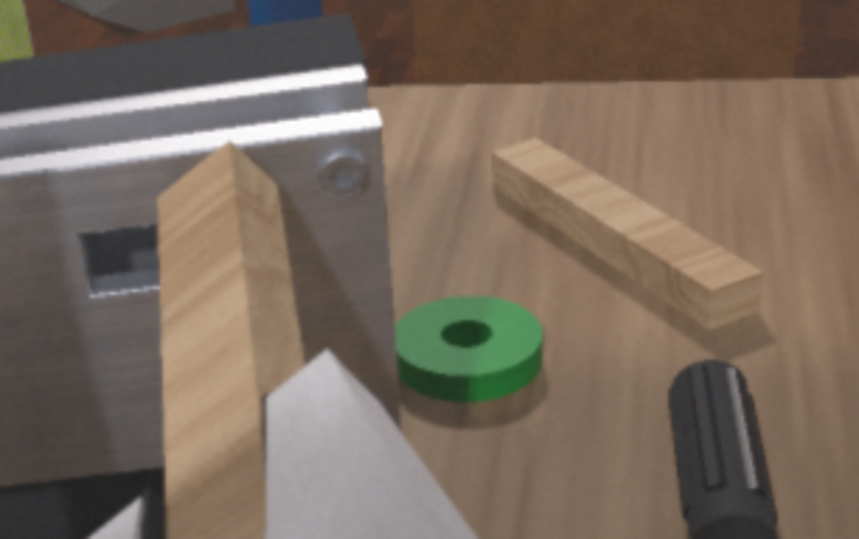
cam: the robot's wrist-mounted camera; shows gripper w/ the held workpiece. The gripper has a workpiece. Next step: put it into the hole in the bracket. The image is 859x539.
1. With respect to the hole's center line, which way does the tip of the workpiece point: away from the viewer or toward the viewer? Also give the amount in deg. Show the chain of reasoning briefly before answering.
Tip at [217, 191]
50 mm back along its center line: [241, 456]
If it were straight, that would be at [234, 416]
The difference has a component of 42.1 px away from the viewer
At about 8.25 px/mm, that's 42.1 / 8.25 = 5.1 mm
Its tail end leans asin(5.1 / 50) = 6° that way, so its tip points toward the viewer
Answer: toward, 6°
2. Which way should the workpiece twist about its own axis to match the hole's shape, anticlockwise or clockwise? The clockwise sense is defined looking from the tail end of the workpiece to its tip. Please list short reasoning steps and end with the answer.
Across its tip, its midline runs from [181, 219] to [253, 162]
Matched to the hole, that would run from [169, 197] to [264, 184]
So it's rolled about 35° anticlockwise
Answer: clockwise
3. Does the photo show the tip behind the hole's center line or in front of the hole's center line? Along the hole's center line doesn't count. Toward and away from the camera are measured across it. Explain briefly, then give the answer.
Tip at [217, 191], hole at [131, 259]
Gap along the axis ≈ 4.4 mm
Pushed straight in, it lands at [216, 176]
Its miss has a component of 82.1 px toward the viewer
Scale that way ≈ 6.79 px/mm
Offset = 82.1 / 6.79 = 12.1 mm
Answer: in front
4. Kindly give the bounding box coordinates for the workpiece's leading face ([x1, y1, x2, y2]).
[157, 139, 277, 240]
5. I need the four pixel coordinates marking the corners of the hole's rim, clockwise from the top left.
[79, 234], [172, 222], [182, 284], [91, 295]
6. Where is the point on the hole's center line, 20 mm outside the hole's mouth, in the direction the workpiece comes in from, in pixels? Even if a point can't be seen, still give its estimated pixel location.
[128, 338]
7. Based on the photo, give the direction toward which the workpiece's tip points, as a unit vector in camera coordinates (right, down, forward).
[-0.03, -0.62, 0.79]
